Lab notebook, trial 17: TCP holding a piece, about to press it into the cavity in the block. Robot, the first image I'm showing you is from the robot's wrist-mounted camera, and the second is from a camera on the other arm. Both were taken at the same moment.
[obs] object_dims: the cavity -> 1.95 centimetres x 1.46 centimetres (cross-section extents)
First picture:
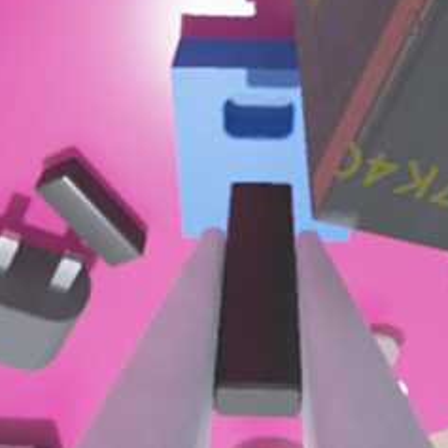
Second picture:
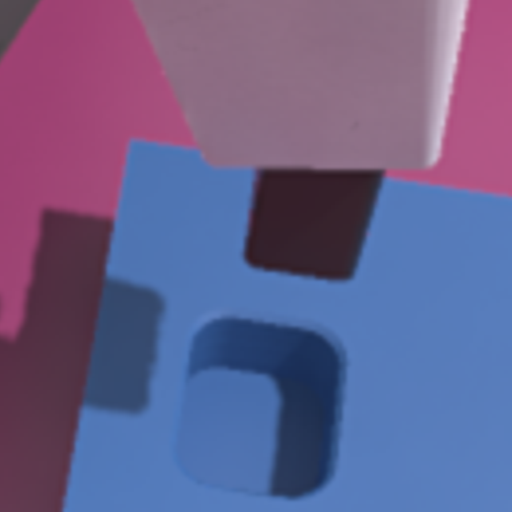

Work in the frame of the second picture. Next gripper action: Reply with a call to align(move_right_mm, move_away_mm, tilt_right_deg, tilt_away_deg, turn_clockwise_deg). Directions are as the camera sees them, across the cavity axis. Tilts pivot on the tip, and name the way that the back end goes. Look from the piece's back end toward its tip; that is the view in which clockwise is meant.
align(0.3, -1.1, 0, 0, 0)
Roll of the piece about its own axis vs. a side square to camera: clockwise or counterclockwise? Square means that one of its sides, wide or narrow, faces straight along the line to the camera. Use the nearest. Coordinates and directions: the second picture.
Counterclockwise
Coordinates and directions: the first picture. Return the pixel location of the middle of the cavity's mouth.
[258, 118]
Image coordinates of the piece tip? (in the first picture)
[261, 194]
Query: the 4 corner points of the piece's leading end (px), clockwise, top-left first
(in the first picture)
[232, 181], [290, 182], [289, 207], [233, 206]
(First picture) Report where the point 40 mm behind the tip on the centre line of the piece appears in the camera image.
[258, 378]
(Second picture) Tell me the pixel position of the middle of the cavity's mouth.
[259, 401]
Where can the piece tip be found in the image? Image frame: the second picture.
[305, 212]
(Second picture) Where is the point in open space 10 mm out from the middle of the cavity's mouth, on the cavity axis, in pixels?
[275, 341]
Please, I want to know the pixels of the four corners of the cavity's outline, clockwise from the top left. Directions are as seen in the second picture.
[196, 307], [344, 330], [326, 500], [171, 475]
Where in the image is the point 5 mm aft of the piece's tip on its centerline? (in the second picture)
[314, 174]
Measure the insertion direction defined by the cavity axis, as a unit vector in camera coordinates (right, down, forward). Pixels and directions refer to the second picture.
[-0.03, 0.49, 0.87]
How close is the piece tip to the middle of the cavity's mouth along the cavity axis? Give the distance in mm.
27.6 mm
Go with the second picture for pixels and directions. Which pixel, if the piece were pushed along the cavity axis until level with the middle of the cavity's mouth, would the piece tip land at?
[259, 391]
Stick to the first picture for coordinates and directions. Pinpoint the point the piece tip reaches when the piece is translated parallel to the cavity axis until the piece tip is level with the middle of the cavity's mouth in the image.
[262, 118]
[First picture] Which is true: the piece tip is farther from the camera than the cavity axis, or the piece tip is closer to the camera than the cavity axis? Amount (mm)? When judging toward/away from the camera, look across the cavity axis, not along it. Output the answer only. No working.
Closer, 0.2 mm
